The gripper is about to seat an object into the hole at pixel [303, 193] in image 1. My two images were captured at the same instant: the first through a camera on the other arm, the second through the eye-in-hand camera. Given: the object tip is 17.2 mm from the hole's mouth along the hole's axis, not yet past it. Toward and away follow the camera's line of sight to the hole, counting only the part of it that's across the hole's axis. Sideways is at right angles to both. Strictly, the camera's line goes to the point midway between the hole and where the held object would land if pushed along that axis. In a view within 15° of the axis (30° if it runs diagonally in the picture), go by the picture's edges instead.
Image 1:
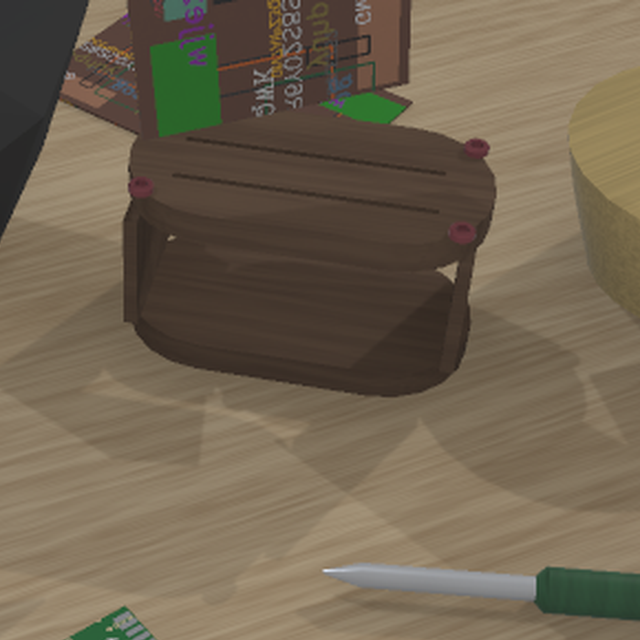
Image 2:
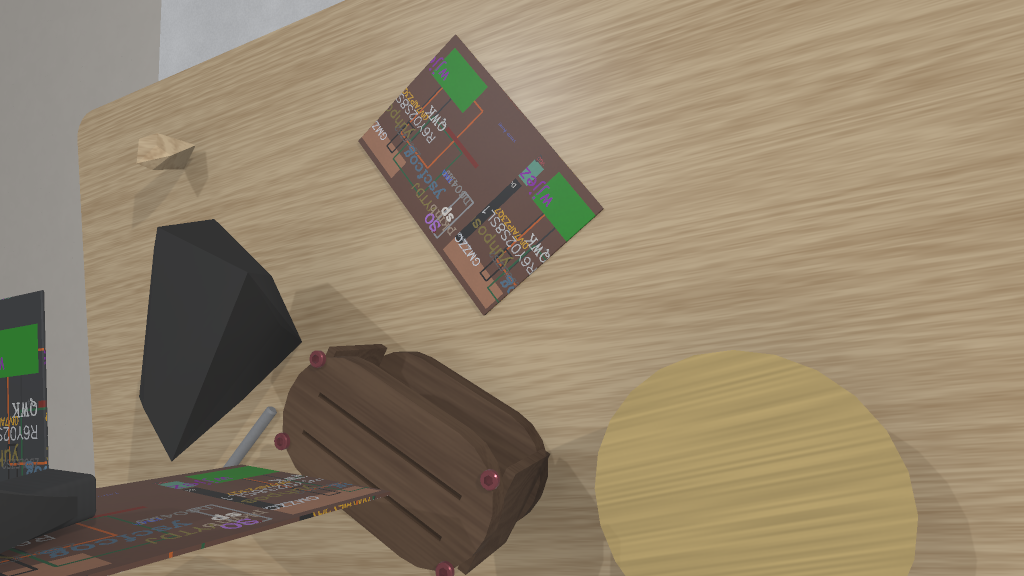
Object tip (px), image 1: [276, 111]
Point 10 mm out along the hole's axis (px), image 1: [307, 151]
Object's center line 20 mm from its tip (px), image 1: [272, 17]
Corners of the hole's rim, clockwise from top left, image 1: [177, 173], [434, 209], [434, 213], [175, 177]
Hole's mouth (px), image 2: [367, 482]
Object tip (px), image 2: [310, 478]
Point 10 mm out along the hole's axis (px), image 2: [344, 491]
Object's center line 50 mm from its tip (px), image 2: [113, 520]
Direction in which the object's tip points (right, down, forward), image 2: [0.47, 0.11, 0.88]
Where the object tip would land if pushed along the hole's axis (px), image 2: [352, 464]
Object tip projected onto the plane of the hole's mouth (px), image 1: [271, 184]
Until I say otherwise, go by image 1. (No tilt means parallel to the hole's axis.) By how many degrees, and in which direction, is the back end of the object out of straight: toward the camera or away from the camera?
2°, away from the camera
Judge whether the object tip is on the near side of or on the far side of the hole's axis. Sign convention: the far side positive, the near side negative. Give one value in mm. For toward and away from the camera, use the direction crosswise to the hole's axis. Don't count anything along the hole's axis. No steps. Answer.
+2.3
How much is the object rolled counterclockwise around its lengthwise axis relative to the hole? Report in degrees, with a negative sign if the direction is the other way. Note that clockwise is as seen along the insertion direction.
+27
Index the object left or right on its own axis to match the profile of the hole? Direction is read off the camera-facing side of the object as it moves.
Left
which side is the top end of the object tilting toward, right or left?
left
